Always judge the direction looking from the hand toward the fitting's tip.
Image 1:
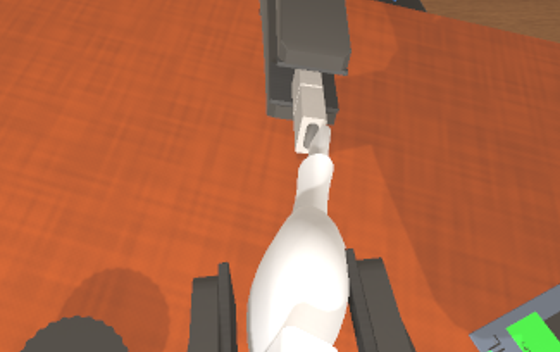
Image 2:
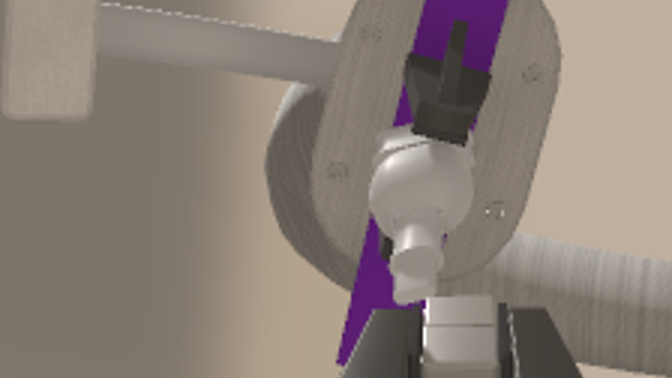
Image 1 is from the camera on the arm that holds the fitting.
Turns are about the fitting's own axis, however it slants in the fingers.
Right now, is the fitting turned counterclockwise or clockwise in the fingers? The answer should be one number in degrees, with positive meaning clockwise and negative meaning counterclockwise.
29.7
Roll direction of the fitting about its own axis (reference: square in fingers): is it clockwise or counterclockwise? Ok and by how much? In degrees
29.7° clockwise
